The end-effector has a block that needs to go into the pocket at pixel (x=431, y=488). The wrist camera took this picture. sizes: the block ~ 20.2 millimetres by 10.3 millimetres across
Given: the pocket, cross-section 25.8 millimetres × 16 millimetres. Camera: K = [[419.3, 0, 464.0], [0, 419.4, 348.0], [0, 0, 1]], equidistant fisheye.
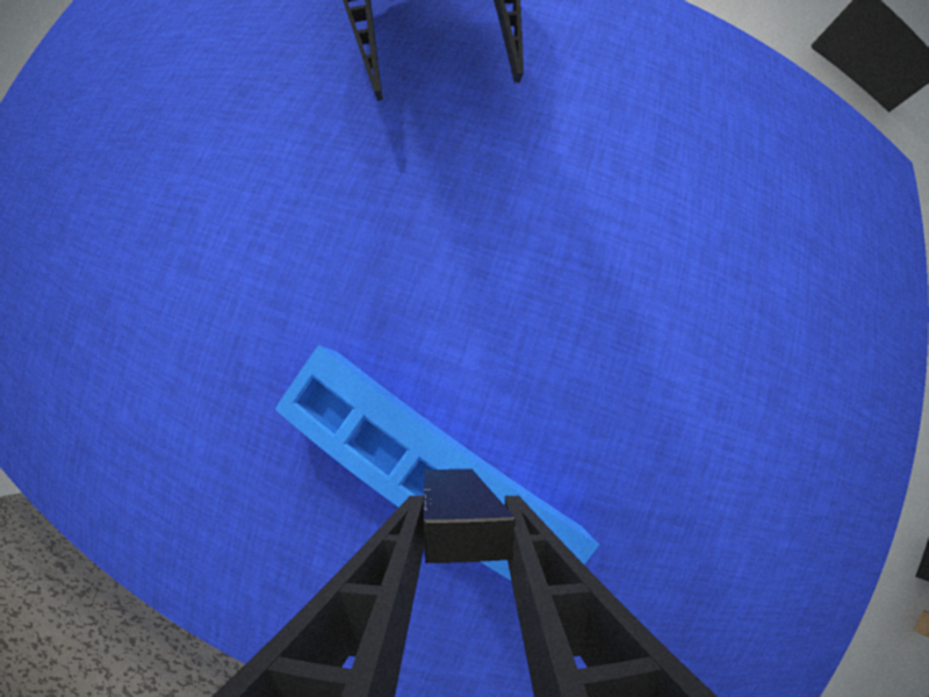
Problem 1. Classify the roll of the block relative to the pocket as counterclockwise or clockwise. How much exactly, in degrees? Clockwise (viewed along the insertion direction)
36° counterclockwise
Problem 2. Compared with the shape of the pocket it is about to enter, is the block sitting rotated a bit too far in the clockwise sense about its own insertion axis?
No
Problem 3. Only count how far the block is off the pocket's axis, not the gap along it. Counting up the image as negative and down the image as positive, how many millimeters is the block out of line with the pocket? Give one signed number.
-9 mm
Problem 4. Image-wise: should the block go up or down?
Down
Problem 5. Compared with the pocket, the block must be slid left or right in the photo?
Left
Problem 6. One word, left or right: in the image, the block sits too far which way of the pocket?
right
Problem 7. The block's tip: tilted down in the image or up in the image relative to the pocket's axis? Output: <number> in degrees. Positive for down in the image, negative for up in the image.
3
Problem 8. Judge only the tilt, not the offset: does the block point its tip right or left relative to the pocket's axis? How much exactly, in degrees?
5° left
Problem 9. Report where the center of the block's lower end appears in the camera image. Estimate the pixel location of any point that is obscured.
(448, 480)
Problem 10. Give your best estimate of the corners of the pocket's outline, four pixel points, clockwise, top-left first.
(419, 460), (463, 490), (444, 516), (400, 485)
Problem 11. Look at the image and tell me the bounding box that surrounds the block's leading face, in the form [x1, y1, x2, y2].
[425, 469, 470, 491]
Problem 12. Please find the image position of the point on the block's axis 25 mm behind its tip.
(452, 491)
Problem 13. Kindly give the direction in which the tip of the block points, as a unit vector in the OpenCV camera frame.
[-0.09, 0.15, 0.98]
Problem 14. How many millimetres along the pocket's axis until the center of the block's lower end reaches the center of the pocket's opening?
Unclear from nearly end-on: roughly 8 to 29 mm. A look from the side would settle it.
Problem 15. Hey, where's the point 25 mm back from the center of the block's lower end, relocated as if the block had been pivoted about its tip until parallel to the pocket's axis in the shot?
(446, 494)
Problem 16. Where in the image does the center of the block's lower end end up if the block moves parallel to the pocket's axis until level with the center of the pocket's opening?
(449, 470)
